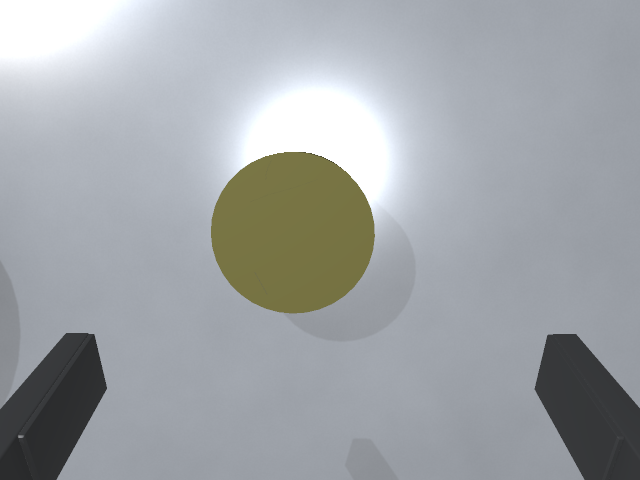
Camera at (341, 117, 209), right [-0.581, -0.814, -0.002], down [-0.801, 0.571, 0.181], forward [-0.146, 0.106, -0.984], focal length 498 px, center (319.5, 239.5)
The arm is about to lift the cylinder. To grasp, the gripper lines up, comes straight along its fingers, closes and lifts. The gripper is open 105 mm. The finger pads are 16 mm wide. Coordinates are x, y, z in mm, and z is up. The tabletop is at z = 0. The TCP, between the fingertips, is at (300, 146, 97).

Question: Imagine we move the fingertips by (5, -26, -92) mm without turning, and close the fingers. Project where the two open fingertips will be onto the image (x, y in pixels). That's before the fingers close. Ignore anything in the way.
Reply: (239, 224) and (493, 225)

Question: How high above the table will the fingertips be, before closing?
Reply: 6 mm

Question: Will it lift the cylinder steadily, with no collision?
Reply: No

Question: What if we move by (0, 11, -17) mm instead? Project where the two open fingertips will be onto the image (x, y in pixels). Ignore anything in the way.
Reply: (96, 358) and (478, 358)

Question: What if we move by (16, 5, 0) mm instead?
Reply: (40, 319) and (486, 320)

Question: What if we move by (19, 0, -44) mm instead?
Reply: (122, 257) and (449, 257)

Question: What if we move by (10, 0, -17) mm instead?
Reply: (105, 307) and (494, 308)
